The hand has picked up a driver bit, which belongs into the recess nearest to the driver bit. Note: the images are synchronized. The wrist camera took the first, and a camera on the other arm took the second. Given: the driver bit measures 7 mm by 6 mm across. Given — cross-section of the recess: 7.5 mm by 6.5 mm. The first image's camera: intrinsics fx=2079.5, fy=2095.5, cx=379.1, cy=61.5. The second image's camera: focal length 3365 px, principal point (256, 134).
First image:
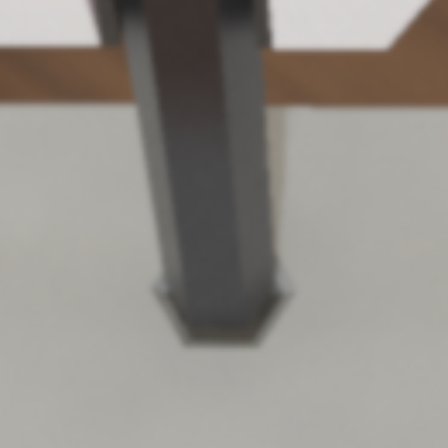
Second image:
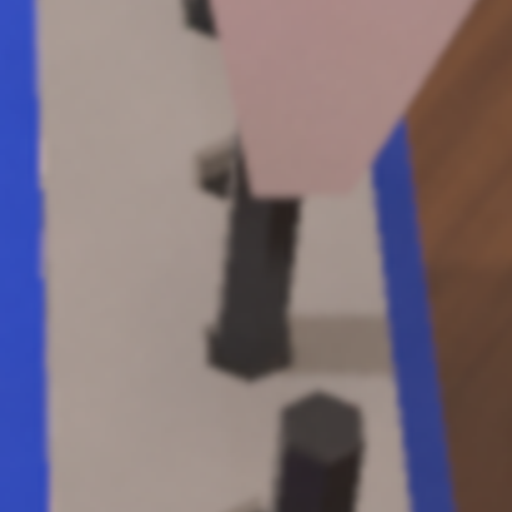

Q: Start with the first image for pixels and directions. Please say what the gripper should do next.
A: It's lined up and straight, so guide it straight in.
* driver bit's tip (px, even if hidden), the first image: (220, 286)
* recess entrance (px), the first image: (224, 288)
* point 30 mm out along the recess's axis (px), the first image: (194, 31)
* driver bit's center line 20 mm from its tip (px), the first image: (202, 125)
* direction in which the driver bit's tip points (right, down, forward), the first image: [-0.02, 0.53, 0.85]
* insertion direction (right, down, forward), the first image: [-0.01, 0.52, 0.85]
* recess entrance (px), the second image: (248, 345)
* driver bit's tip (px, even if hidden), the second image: (249, 342)
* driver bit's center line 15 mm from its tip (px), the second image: (260, 238)
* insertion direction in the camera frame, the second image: [-0.06, 0.67, 0.74]
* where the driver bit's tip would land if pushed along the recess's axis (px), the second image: (249, 343)
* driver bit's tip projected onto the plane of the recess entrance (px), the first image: (220, 287)

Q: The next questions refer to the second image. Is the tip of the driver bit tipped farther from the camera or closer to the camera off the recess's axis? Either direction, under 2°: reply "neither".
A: neither
